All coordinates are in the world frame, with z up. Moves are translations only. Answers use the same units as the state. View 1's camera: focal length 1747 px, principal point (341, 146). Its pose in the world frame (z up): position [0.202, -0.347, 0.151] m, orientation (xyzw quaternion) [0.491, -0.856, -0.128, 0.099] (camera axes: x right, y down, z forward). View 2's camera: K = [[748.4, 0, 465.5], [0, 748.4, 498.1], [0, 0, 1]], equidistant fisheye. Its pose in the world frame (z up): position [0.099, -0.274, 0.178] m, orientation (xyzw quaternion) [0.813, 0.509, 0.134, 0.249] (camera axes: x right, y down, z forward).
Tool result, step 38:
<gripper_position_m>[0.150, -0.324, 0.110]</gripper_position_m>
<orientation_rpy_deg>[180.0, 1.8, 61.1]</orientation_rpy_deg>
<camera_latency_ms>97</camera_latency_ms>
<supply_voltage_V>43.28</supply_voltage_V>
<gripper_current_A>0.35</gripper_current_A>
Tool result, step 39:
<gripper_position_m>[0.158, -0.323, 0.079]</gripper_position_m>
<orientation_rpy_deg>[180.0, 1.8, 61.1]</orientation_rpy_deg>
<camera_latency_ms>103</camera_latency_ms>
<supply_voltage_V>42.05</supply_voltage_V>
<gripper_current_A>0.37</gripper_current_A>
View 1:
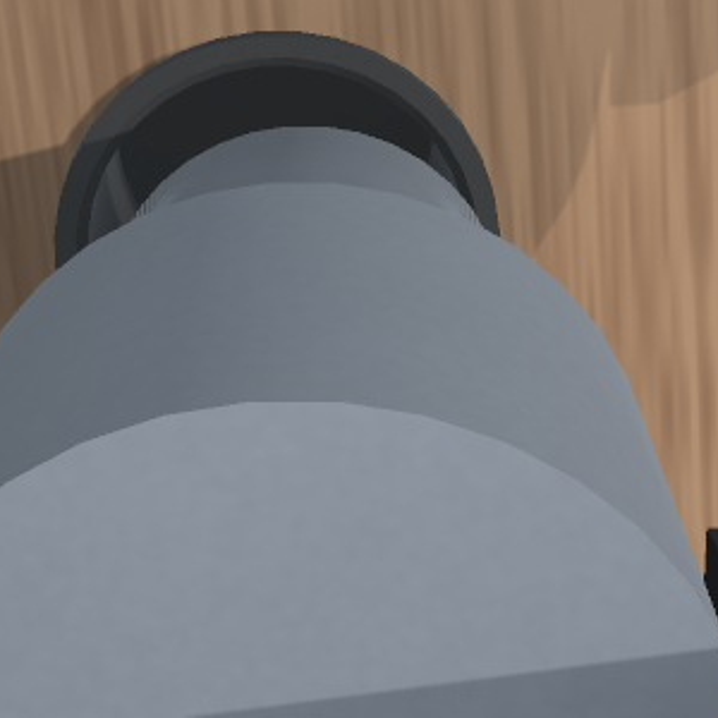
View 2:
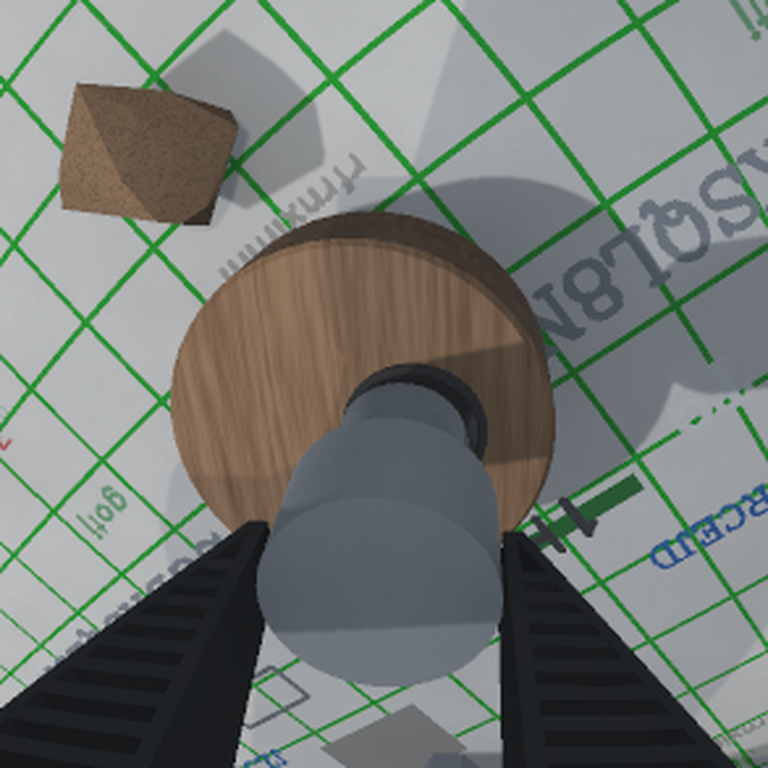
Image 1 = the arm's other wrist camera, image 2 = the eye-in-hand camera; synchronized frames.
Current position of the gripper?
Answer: [0.158, -0.323, 0.079]
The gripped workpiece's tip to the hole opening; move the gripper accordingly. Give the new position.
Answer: [0.160, -0.322, 0.073]
